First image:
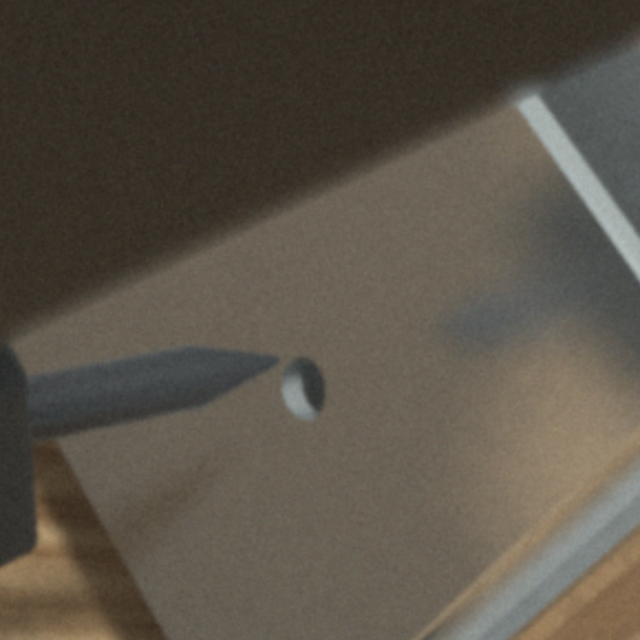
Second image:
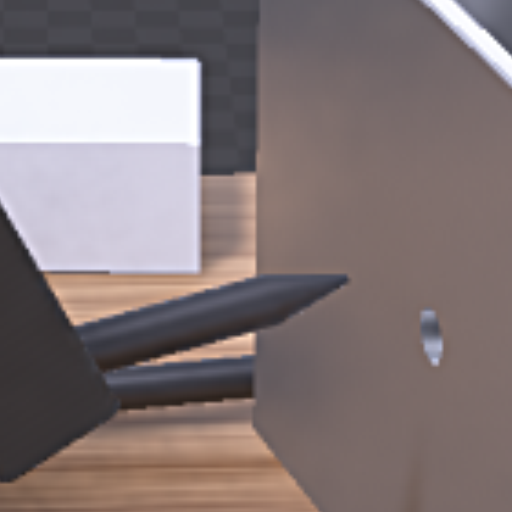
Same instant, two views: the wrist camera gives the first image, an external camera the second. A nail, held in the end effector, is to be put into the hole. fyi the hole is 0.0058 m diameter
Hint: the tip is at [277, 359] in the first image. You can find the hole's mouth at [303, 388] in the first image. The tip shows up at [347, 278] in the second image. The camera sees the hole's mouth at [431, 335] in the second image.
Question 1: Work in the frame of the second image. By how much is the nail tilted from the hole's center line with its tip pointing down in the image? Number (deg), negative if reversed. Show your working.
Tip at [347, 278]
20 mm back along its center line: [154, 331]
If it were straight, that would be at [156, 305]
The difference has a component of 25.2 px down in the image
At about 10.17 px/mm, that's 25.2 / 10.17 = 2.5 mm
Its rear end leans asin(2.5 / 20) = 7° that way, so its tip points up in the image
Answer: -7
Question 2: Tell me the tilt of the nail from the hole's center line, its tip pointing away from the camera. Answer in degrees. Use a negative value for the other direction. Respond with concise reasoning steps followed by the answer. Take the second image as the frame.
If it were straight, the nail would be seen about 71° from end-on
It's seen about 81° from end-on
Its rear end leans 81 - 71 = 10° away from the camera, so its tip points towards the camera
Answer: -10
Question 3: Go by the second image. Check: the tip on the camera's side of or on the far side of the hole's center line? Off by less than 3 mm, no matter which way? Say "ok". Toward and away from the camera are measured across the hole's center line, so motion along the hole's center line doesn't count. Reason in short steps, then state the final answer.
The second image: tip at [347, 278], hole at [431, 335]
The first image: tip at [277, 359], hole at [303, 388]
Let g be the gap along the axis, d the offset away from the second image's camera, and s the offset downward in the second image
s ≈ -6.8 mm
In the second image it looks 7.4 mm out along the axis: 0.94 g + 0.35 d = 7.4
In the first image it looks -2.8 mm across the axis (down is positive): -0.55 d + 0.84 s = -2.8
Solving: g = 9.8 mm, d = -5.3 mm
Answer: camera's side
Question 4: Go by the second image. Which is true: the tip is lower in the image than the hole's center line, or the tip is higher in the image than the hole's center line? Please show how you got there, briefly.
Tip at [347, 278], hole at [431, 335]
Gap along the axis ≈ 9.9 mm
Pushed straight in, it lands at [439, 265]
Its miss has a component of 67.8 px up in the image
Scale that way ≈ 9.91 px/mm
Offset = 67.8 / 9.91 = 6.8 mm
Answer: higher
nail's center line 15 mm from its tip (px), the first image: [118, 392]
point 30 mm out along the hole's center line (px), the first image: [36, 442]
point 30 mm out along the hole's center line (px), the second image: [149, 377]
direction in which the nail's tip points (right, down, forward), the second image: [0.94, -0.26, 0.22]
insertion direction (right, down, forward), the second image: [0.91, -0.13, 0.39]
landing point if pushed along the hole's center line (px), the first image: [360, 344]
